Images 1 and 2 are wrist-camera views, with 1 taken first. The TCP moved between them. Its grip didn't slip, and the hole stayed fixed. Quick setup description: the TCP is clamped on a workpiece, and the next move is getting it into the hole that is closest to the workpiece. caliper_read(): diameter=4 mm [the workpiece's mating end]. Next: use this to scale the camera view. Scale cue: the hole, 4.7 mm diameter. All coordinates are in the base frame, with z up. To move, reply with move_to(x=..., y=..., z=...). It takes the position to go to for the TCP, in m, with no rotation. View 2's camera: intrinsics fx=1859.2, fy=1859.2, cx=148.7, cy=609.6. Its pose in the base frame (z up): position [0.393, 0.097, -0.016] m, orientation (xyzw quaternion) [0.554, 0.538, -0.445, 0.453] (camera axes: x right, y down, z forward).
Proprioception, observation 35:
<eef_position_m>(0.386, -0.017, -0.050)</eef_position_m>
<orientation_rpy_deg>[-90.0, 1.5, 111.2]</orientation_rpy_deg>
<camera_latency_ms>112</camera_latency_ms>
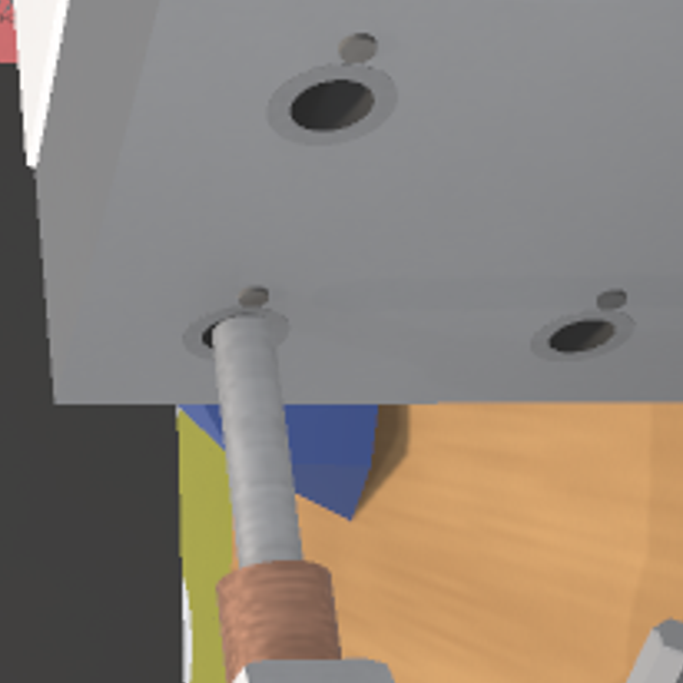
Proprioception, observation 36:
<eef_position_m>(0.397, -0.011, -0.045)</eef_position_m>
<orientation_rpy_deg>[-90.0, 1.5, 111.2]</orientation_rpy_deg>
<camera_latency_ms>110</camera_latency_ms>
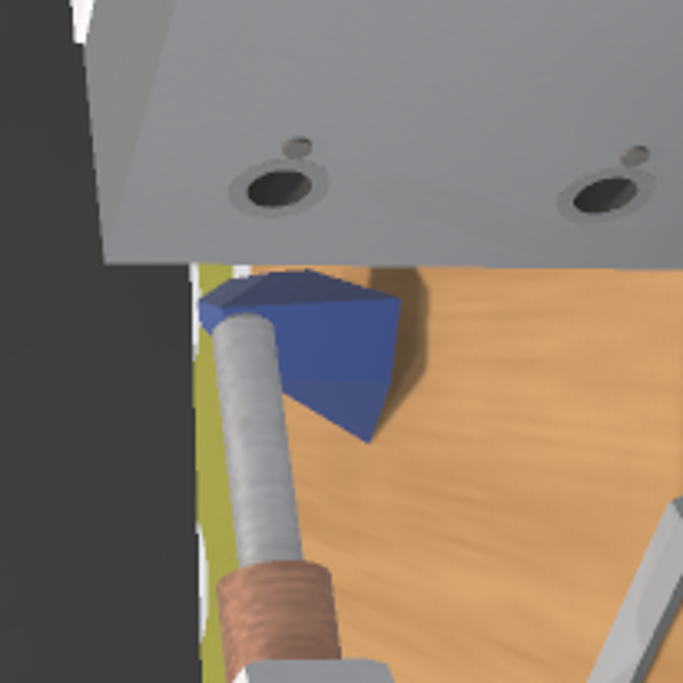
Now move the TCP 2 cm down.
move_to(x=0.397, y=-0.011, z=-0.065)
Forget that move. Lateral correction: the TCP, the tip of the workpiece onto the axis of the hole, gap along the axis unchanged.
move_to(x=0.399, y=-0.017, z=-0.051)
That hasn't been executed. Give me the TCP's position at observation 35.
(0.386, -0.017, -0.050)
